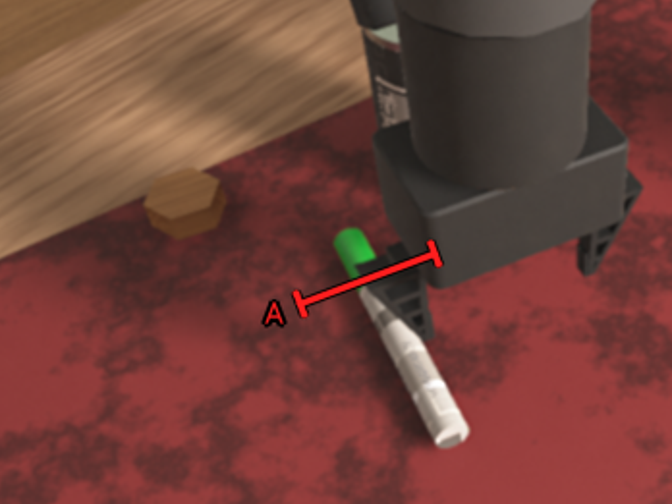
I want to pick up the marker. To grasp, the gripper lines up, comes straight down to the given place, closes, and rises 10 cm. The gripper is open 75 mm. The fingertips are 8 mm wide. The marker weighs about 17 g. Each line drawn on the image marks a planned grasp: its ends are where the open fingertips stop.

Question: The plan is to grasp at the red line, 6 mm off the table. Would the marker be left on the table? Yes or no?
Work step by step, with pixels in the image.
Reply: Open fingertips: (300, 304) and (434, 253)
Way in: clear.
The fingers overlap it by 10 mm from their tips.
Width at the pads: 15 mm
Once gripped, the pads press on it head-on.
Weight: about 17 g
Center of mass: (395, 329), 40 mm horizontally from the middle of where it's gripped
The pads can hold that.
Answer: No
